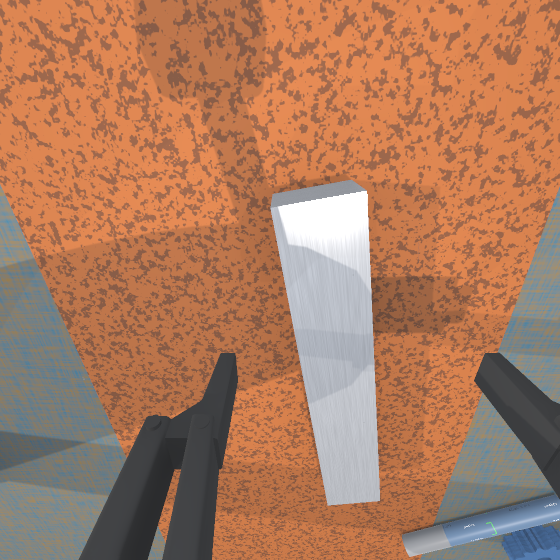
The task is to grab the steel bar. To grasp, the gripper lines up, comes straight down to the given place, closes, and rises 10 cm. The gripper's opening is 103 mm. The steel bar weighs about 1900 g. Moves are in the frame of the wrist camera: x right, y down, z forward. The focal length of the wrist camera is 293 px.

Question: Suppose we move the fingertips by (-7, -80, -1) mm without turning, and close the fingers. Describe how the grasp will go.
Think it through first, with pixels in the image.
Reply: Open fingertips: (221, 180) and (465, 179)
Their height above the table: 15 mm
Way in: clear.
The fingers overlap it by 13 mm from their tips.
They meet a corner or a slope.
That's too steep for friction to hold.
Answer: It slips out as the fingers close.

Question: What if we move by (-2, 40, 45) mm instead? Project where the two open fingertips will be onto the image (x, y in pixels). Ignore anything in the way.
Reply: (245, 412) and (423, 412)

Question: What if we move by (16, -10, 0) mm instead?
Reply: (273, 342) and (516, 342)

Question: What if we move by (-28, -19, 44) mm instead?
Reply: (199, 311) and (377, 310)

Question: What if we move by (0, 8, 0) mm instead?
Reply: (236, 386) and (479, 386)

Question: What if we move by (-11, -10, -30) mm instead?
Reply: (188, 365) and (508, 365)

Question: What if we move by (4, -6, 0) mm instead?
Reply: (246, 354) and (488, 354)
